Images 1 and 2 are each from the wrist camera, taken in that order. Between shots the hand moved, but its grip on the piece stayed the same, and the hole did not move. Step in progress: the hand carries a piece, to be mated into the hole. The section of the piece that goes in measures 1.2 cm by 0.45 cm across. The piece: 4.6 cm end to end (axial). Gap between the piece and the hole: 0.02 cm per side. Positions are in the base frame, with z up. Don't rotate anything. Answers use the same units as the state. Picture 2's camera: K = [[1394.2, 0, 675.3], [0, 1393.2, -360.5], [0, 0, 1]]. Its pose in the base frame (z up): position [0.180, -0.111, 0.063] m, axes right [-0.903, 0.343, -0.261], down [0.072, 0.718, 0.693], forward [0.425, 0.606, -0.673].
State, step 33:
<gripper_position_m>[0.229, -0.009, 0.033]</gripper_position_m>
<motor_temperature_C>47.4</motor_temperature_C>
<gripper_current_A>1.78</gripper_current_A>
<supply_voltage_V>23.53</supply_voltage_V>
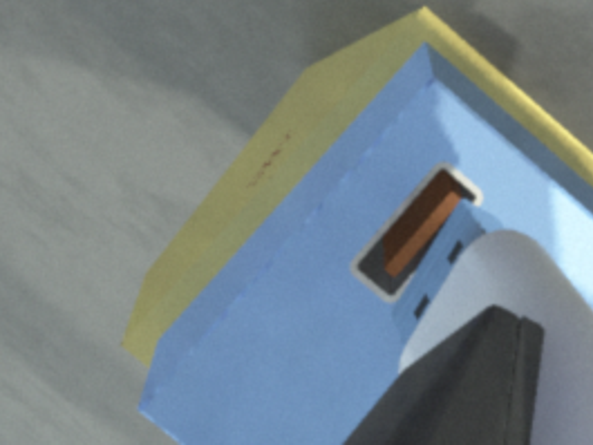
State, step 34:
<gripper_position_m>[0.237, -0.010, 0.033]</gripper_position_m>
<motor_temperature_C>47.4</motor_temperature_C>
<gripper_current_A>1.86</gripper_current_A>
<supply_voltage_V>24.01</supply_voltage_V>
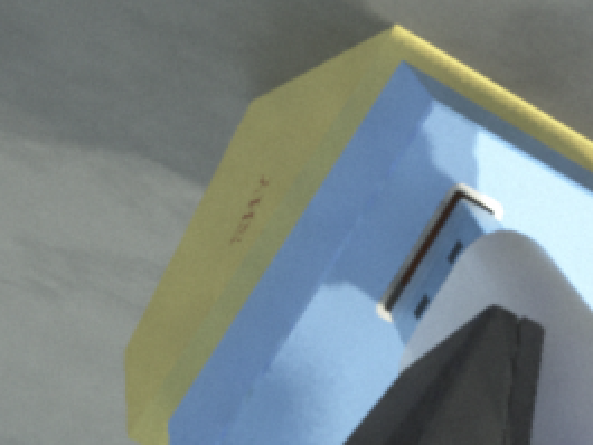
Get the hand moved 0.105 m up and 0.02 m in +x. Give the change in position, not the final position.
[0.020, 0.000, 0.105]

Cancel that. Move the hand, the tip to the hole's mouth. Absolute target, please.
[0.238, -0.010, 0.032]
